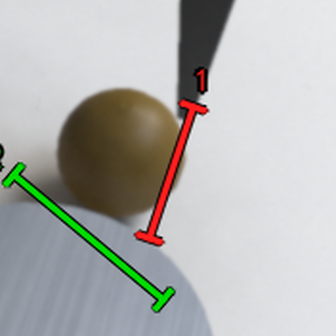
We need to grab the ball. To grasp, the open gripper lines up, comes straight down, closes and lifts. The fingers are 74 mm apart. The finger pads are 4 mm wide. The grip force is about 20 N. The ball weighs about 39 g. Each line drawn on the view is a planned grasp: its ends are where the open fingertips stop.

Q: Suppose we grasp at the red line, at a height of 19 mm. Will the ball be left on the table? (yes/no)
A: yes
